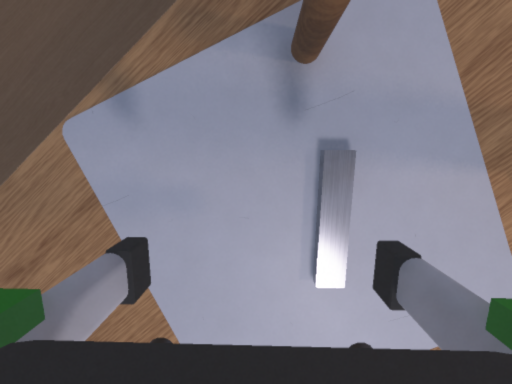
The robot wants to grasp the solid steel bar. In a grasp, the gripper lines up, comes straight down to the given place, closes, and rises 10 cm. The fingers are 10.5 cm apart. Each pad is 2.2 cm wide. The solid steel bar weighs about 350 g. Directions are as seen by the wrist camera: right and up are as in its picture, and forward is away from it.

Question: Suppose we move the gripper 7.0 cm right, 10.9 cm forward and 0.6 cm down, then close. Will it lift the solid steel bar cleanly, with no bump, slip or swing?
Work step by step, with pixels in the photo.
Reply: Open fingertips: [276, 232] and [389, 234]
Their height above the table: 0.4 cm
Way in: clear.
The fingers overlap it by 0.9 cm from their tips.
Width at the pads: 2.6 cm
Once gripped, the pads press on it head-on.
Weight: about 350 g
Center of mass: [332, 220], 1.4 cm horizontally from the middle of where it's gripped
The pads can hold that.
Answer: Yes
